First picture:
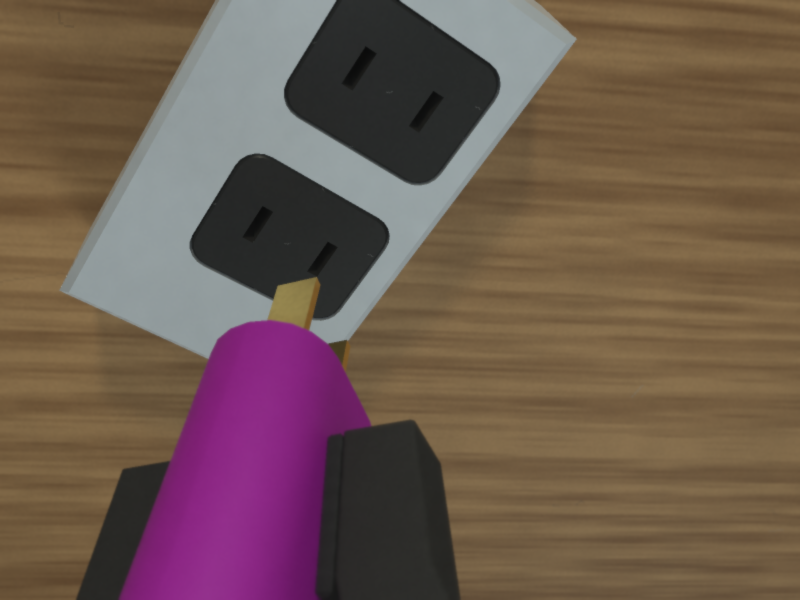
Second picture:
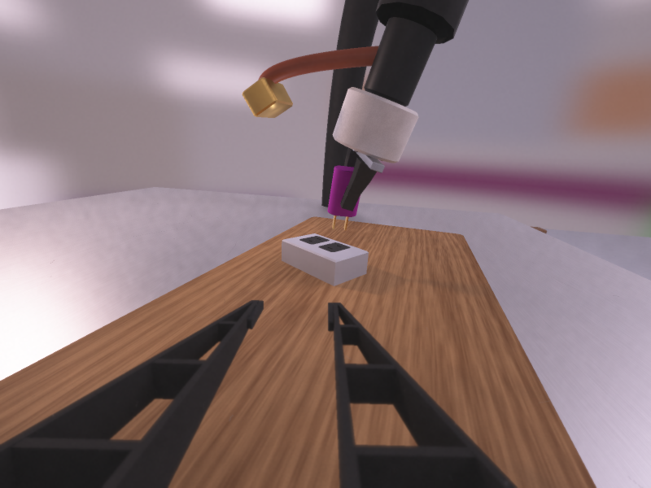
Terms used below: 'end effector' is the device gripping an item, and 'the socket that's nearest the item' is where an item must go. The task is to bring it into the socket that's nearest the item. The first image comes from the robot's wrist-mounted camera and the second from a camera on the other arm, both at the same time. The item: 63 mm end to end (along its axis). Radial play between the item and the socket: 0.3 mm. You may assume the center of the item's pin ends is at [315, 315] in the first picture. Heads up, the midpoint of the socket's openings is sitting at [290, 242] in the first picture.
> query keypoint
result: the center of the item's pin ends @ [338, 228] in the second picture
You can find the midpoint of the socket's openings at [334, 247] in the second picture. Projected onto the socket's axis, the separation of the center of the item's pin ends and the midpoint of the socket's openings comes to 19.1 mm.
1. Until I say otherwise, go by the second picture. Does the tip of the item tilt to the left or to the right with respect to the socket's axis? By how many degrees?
6° left

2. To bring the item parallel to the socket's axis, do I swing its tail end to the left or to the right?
left

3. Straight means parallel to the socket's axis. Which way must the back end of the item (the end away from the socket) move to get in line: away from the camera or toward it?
Away from the camera

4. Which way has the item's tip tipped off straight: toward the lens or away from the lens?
Away from the lens, by 11°.

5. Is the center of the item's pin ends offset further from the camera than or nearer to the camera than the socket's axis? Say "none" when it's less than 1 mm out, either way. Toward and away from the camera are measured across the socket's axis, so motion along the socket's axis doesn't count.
further

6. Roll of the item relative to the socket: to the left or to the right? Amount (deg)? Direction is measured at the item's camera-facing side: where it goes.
37° left
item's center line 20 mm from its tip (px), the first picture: [292, 410]
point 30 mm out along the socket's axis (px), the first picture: [286, 341]
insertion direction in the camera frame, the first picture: [-0.09, -0.52, 0.85]
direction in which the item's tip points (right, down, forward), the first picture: [0.08, -0.63, 0.78]
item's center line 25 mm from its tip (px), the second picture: [343, 206]
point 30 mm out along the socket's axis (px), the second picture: [336, 219]
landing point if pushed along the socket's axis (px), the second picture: [337, 246]
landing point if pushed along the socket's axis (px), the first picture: [314, 255]
